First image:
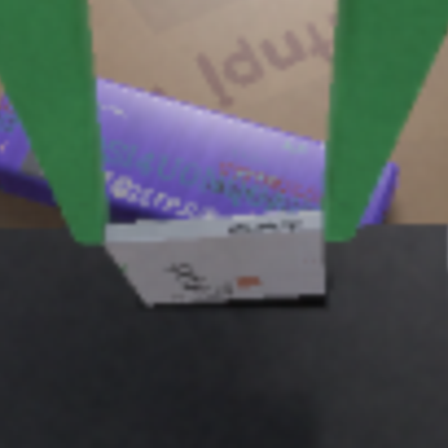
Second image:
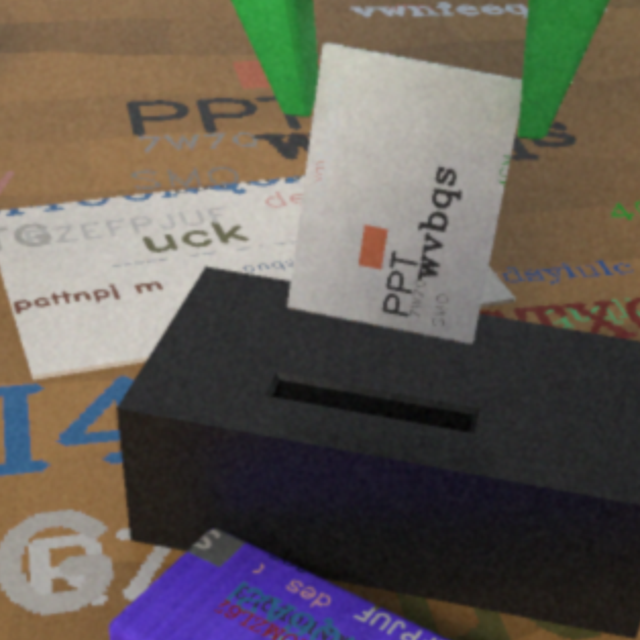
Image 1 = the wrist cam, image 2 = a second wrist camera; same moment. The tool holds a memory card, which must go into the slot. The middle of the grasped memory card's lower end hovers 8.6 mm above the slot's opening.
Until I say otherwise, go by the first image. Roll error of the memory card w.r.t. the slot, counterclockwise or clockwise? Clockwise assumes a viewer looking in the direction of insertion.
Counterclockwise
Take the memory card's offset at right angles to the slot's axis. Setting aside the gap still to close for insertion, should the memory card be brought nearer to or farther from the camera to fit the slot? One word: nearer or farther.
farther
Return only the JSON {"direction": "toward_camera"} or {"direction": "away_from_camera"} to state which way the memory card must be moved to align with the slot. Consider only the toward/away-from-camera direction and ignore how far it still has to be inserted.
{"direction": "away_from_camera"}
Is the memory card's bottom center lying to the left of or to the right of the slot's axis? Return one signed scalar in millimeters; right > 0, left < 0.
0.2
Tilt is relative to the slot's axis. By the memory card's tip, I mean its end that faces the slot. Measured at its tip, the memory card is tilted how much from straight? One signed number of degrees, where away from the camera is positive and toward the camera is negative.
+18°
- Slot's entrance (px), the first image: (233, 291)
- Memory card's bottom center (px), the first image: (234, 291)
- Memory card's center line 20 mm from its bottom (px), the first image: (221, 254)
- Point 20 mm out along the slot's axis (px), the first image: (227, 208)
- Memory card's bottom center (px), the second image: (380, 324)
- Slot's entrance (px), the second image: (373, 402)
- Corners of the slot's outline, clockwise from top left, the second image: (279, 375), (474, 410), (469, 429), (271, 393)
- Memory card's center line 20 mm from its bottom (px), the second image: (407, 165)
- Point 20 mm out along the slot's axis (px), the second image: (383, 266)
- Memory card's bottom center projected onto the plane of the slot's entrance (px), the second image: (376, 379)
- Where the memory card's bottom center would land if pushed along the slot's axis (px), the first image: (237, 323)
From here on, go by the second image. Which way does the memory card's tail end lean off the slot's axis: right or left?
Right
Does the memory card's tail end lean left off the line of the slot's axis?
No
